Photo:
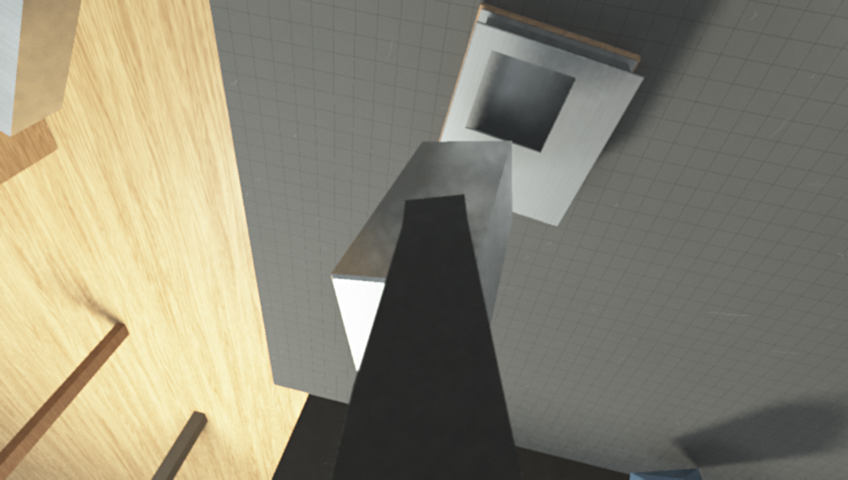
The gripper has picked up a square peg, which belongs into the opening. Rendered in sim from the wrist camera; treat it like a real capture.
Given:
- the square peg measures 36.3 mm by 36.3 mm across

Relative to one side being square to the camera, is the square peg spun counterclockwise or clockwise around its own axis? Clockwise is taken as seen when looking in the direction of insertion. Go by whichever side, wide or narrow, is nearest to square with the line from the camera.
Counterclockwise
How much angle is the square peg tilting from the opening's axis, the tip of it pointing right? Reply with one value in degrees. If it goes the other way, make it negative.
4
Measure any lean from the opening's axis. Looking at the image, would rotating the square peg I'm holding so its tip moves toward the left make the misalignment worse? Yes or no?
No
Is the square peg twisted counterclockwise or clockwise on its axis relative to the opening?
Counterclockwise
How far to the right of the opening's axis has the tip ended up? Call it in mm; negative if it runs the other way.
-14.5
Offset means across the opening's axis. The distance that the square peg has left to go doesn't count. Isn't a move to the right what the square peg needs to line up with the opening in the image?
Yes
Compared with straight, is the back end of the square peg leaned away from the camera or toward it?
Toward the camera
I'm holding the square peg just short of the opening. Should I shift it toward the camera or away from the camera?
I should shift it toward the camera.
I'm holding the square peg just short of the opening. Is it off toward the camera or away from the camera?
It's off away from the camera.
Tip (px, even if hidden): (468, 181)
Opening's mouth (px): (517, 104)
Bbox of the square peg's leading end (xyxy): [425, 142, 510, 217]
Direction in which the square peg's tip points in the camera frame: [0.25, -0.54, 0.80]
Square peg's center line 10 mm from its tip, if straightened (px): (465, 194)
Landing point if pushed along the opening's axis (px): (476, 147)
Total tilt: 7°
